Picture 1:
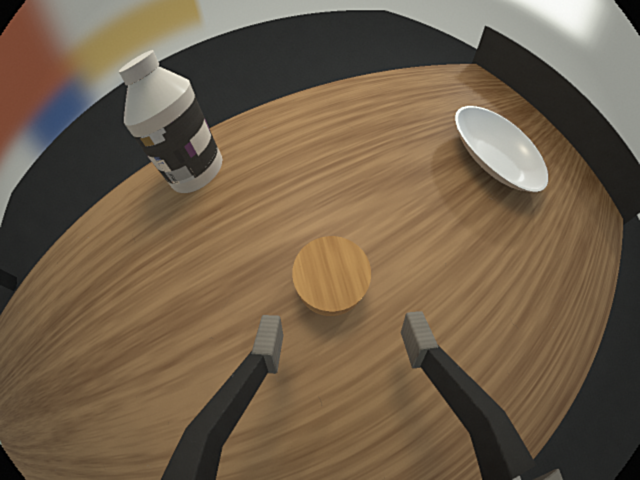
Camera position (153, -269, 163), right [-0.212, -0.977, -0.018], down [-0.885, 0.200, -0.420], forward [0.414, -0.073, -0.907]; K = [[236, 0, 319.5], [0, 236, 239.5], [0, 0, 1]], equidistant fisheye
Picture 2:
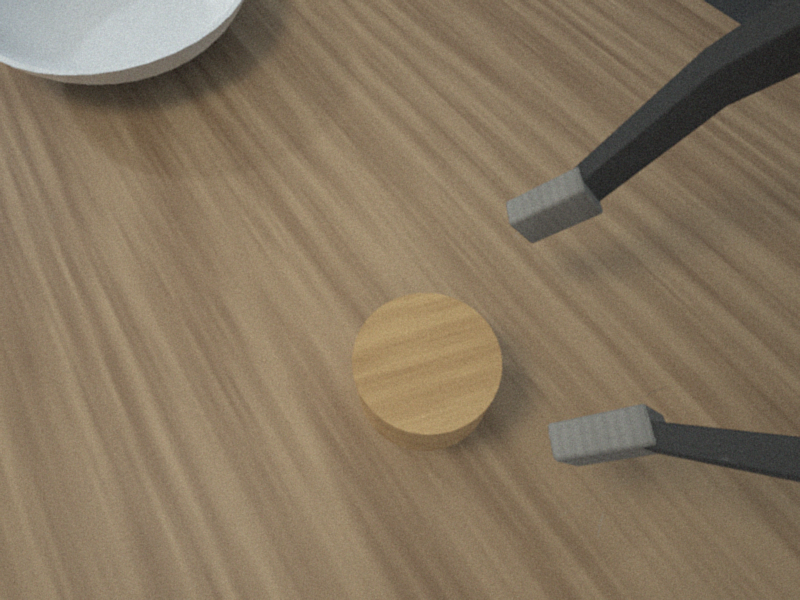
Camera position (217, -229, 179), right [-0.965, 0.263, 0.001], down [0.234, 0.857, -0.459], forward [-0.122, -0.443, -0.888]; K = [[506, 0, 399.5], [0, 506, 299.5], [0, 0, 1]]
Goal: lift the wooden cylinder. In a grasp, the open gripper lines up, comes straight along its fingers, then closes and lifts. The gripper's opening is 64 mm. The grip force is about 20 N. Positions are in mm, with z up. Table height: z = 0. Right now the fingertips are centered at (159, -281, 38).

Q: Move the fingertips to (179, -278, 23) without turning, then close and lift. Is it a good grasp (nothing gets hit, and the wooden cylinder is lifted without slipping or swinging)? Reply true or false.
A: false
